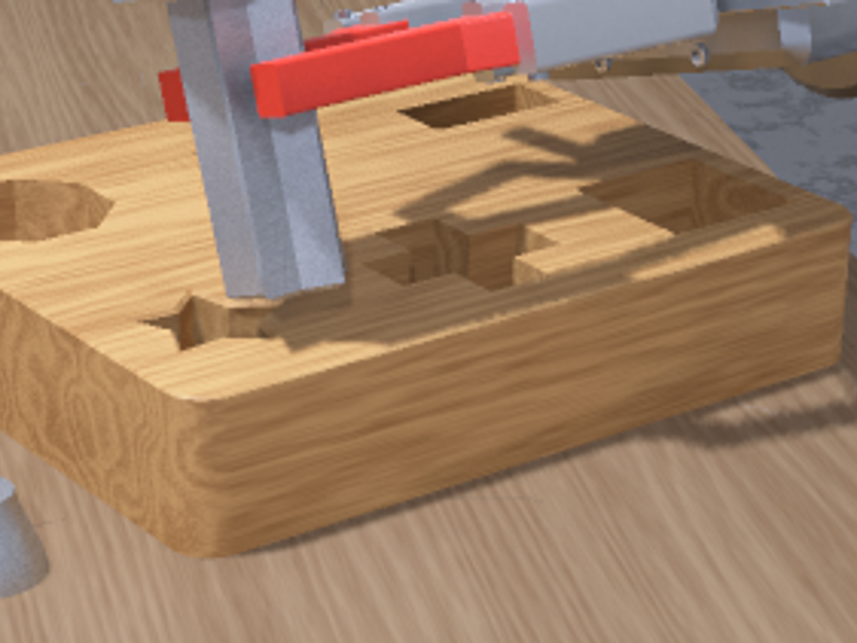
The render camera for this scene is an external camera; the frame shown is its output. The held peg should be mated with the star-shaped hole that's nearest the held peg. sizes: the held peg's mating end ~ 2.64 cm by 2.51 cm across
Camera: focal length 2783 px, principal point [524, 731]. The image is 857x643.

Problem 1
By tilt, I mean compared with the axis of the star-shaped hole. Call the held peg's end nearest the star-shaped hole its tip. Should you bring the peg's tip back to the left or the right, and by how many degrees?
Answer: The left, 9.6°
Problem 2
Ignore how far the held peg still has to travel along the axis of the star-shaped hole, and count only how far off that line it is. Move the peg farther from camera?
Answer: Yes
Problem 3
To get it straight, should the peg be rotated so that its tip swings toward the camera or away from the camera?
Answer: Away from the camera
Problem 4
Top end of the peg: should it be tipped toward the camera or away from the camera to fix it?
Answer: toward
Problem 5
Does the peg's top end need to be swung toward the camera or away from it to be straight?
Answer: The top end needs to be swung toward the camera.
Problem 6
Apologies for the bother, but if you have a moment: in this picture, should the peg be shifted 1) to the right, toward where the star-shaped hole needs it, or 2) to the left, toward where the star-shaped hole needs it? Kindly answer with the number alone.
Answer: 2
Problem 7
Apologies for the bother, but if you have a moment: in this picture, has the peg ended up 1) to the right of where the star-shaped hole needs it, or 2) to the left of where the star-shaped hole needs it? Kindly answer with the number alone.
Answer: 1
